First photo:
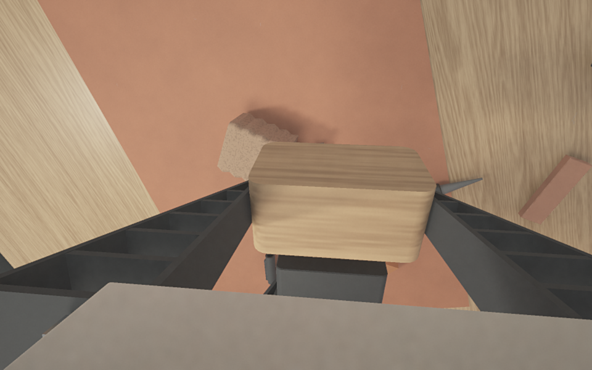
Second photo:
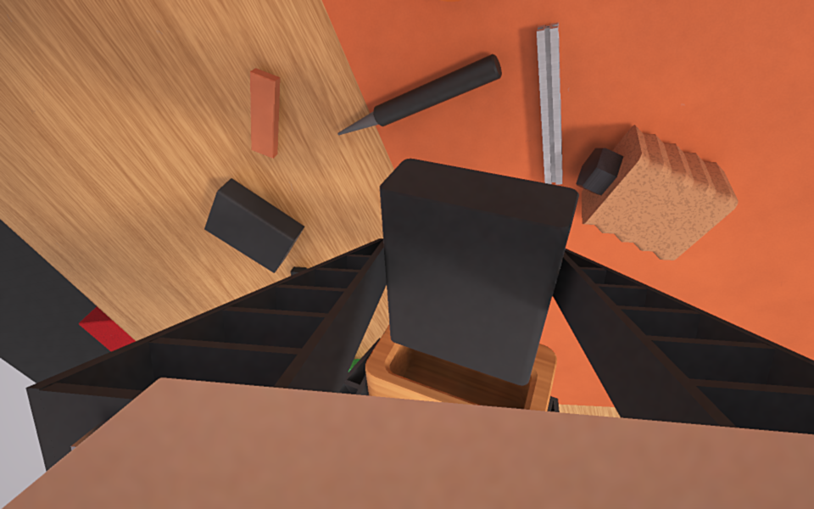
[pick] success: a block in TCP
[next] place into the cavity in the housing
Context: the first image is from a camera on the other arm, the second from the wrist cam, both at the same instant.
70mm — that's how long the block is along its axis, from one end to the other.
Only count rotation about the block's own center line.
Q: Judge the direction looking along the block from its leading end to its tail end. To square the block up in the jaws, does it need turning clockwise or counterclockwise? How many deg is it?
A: clockwise, 17°
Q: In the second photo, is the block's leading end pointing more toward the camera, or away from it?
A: away
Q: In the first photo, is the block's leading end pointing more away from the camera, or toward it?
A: toward
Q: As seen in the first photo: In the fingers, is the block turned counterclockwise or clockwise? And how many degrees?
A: counterclockwise, 17°
